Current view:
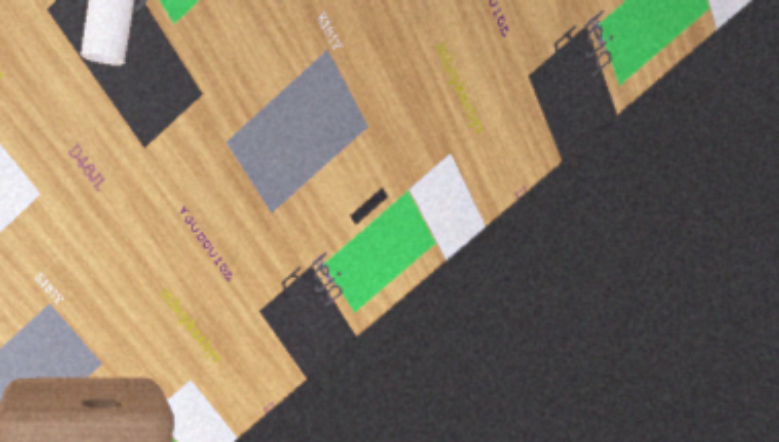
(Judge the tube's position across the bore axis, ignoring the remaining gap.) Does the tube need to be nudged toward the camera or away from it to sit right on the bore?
Away from it
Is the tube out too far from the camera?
No
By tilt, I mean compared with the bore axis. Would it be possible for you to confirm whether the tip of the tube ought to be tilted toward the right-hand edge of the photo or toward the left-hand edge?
It ought to be tilted toward the right-hand edge.
